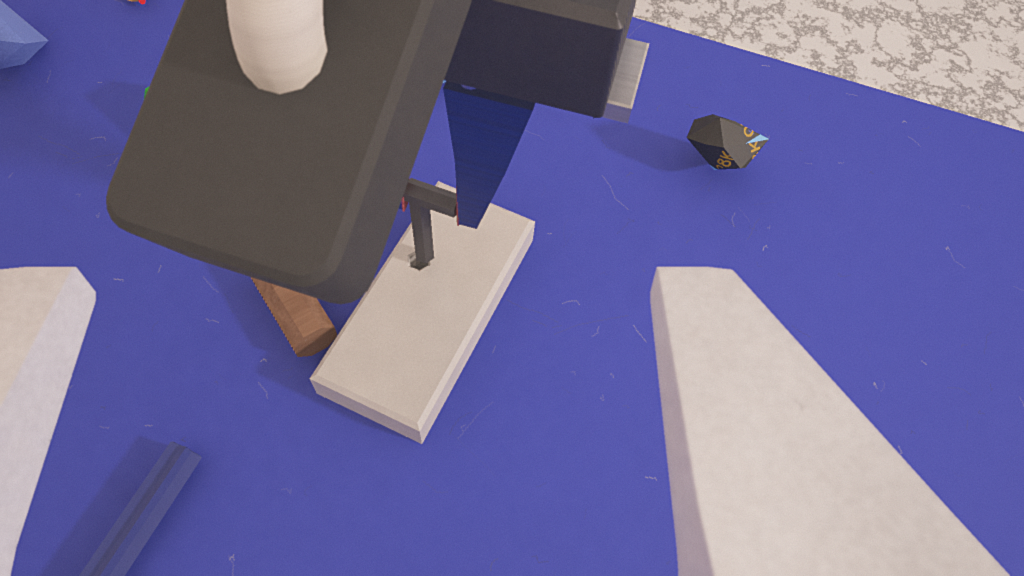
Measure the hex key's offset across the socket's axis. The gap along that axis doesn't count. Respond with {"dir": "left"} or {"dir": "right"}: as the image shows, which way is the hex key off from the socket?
{"dir": "right"}
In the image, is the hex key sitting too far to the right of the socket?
Yes
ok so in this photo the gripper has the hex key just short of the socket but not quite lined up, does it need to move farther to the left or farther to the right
farther to the left
